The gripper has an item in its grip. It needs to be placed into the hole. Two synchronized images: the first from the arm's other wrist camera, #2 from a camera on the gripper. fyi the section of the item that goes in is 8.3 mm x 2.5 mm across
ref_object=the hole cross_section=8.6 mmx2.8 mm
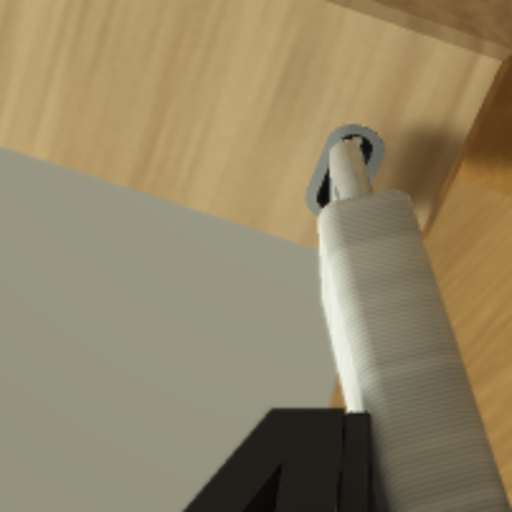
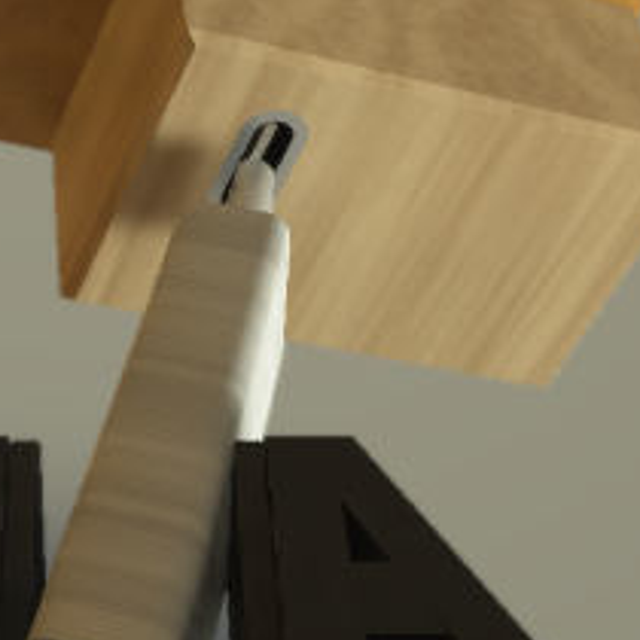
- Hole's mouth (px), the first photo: (344, 173)
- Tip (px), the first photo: (345, 174)
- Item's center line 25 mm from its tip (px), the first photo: (427, 474)
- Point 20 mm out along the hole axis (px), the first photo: (300, 378)
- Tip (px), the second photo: (254, 207)
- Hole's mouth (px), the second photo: (256, 167)
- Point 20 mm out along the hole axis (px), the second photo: (312, 428)
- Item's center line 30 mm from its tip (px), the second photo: (140, 594)
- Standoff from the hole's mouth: 2.0 mm
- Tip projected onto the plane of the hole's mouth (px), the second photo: (249, 185)
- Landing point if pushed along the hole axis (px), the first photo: (348, 158)
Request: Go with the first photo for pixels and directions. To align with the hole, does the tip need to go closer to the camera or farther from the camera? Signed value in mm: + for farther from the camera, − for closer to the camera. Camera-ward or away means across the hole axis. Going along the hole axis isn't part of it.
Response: 1.7
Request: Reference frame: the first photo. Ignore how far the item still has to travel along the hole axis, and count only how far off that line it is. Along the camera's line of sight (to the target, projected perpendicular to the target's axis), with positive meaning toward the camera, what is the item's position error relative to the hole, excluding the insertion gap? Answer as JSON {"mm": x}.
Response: {"mm": 1.7}
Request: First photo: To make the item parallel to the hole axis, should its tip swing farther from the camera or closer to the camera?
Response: Farther
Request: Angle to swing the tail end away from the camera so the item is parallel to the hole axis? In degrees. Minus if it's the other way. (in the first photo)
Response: -3.5
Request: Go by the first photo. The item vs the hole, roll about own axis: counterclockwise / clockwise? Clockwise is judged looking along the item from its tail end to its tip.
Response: Counterclockwise
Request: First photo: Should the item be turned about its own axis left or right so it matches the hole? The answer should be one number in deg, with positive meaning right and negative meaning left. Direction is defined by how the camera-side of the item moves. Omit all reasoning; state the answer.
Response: 19.6
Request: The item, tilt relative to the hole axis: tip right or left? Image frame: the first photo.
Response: Left
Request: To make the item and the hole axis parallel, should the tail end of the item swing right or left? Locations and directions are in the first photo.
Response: Left
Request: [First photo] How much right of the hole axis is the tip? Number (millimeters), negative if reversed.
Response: 0.1
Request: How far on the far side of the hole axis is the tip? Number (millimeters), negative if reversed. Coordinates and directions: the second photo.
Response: 1.6
